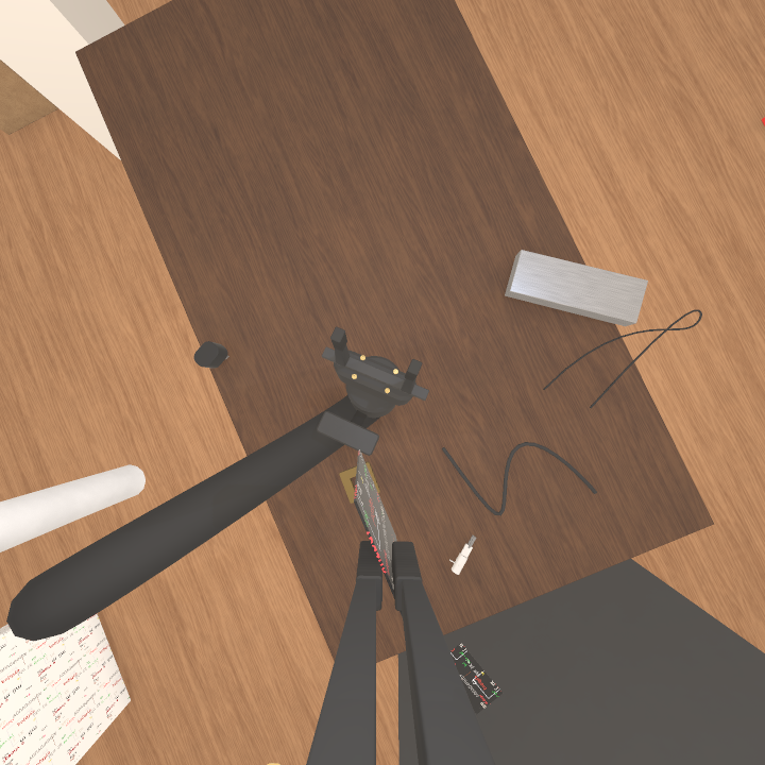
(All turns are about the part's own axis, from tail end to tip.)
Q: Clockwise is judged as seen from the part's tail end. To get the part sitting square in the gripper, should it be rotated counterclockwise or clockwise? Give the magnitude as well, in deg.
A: Clockwise, 24°
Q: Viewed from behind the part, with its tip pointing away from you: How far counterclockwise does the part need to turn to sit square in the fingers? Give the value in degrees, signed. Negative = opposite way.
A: -24
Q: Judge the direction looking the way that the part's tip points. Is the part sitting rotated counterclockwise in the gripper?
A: Yes
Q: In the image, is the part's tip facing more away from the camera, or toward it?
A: Away
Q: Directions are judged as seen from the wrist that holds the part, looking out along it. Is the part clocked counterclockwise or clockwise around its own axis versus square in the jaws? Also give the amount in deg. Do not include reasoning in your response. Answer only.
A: Counterclockwise, 24°
